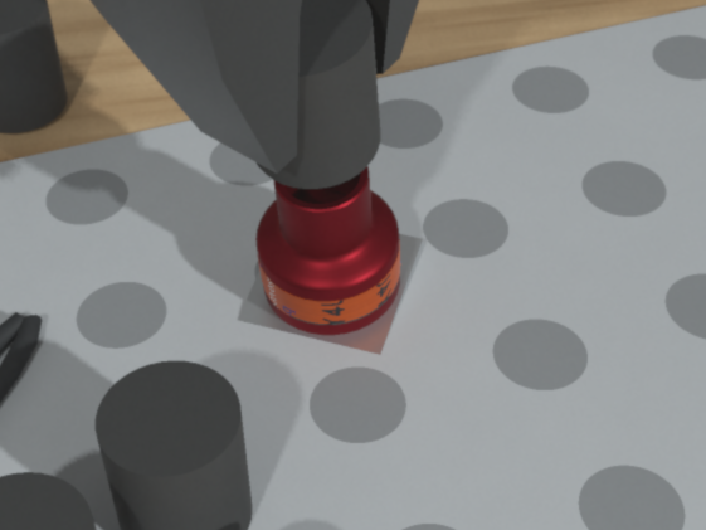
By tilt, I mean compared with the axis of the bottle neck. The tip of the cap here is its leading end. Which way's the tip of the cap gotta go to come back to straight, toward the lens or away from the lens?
Toward
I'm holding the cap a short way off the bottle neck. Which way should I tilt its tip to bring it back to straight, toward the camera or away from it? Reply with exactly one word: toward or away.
toward
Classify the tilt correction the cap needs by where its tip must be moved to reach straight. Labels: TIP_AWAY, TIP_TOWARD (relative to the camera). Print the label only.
TIP_TOWARD
